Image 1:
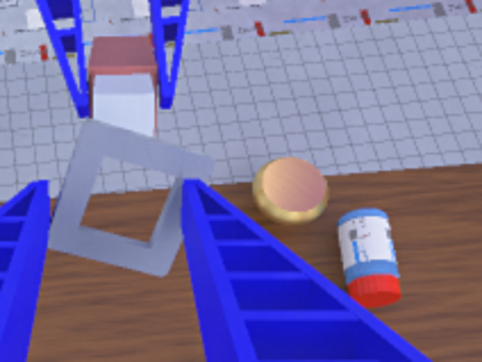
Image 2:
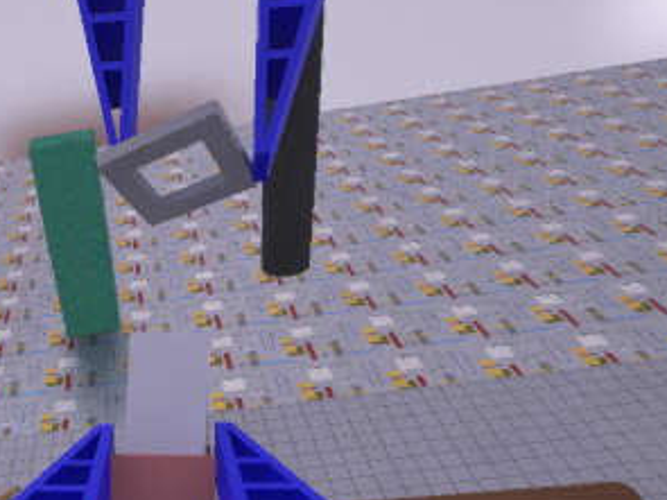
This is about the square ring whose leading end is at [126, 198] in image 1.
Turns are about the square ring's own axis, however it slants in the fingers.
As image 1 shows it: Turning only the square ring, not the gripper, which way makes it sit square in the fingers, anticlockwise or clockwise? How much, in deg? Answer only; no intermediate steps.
20 degrees anticlockwise
